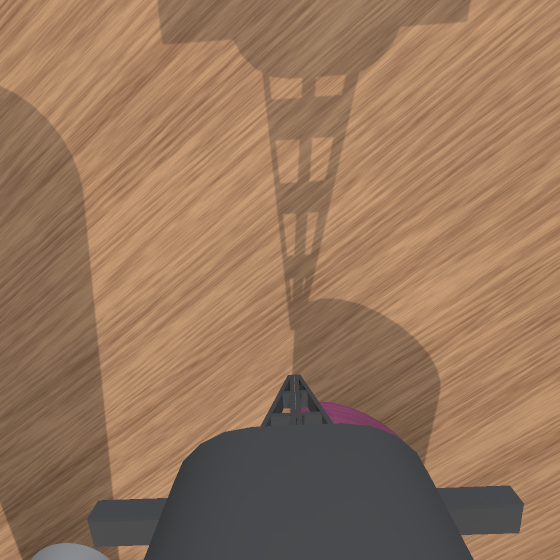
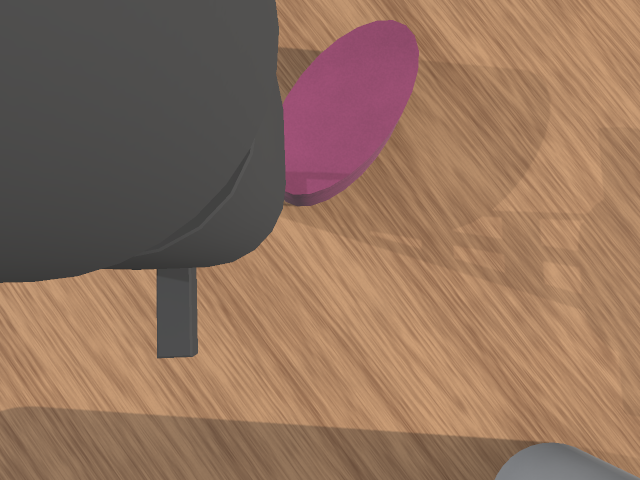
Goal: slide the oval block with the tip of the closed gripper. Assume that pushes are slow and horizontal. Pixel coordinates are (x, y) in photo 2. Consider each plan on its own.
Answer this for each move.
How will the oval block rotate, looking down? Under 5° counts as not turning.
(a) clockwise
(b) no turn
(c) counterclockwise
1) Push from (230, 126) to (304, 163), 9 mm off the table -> c
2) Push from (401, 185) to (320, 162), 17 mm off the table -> a
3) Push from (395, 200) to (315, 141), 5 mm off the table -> a
